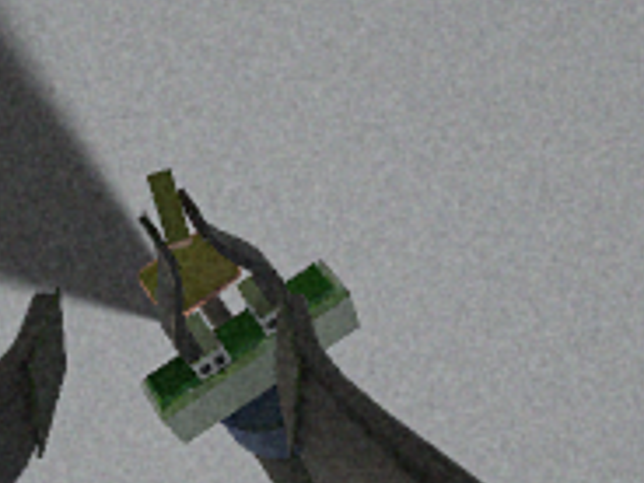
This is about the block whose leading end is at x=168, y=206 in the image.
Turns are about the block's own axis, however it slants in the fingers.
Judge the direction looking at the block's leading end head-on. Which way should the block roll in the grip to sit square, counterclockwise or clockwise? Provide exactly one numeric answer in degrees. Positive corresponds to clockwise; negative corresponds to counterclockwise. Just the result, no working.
-17
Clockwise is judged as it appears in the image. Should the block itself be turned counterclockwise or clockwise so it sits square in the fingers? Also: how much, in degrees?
counterclockwise, 17 deg
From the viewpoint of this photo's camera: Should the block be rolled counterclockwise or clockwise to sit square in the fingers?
counterclockwise
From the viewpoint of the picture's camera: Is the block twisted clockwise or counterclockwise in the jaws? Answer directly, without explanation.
clockwise
